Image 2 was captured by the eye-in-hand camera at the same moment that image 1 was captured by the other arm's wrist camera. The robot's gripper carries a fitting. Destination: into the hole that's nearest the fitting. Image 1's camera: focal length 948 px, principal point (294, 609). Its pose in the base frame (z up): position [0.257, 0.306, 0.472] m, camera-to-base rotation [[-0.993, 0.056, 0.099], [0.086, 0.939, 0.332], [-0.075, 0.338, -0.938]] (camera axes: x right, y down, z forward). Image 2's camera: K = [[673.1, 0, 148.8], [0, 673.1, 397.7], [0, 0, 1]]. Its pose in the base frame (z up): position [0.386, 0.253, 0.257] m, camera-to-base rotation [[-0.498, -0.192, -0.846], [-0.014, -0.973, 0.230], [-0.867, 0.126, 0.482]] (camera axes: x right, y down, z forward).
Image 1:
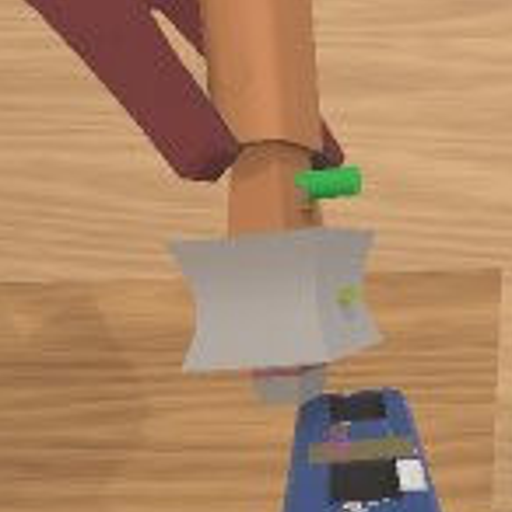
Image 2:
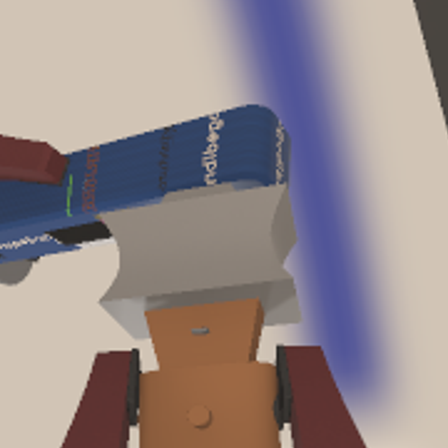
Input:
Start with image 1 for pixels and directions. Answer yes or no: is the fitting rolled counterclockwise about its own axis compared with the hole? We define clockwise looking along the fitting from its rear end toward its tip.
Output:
No
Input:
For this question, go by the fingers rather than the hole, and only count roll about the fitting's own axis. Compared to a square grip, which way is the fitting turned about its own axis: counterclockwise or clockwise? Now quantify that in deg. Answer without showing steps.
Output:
Counterclockwise, 11°
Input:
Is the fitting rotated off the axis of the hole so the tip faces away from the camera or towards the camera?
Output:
Towards
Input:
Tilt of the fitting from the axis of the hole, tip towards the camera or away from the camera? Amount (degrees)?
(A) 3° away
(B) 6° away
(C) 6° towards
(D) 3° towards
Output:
C
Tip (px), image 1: (293, 399)
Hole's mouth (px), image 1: (357, 407)
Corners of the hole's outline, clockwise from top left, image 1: (332, 397), (380, 393), (384, 417), (332, 422)
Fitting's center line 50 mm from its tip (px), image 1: (263, 65)
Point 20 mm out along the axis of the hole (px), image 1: (349, 283)
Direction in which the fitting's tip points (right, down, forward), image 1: [0.09, 0.94, 0.33]
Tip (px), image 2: (201, 195)
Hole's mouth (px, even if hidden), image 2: (224, 207)
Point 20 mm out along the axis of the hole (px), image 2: (218, 293)
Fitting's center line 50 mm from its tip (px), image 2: (208, 433)
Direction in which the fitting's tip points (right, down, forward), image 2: [-0.01, -0.97, 0.23]
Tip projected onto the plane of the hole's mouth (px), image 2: (201, 185)
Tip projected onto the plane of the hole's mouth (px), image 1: (295, 412)
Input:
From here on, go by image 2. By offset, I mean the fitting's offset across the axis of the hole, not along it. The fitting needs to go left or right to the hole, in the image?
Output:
Right
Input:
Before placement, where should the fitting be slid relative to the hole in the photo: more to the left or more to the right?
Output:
It should be slid more to the right.
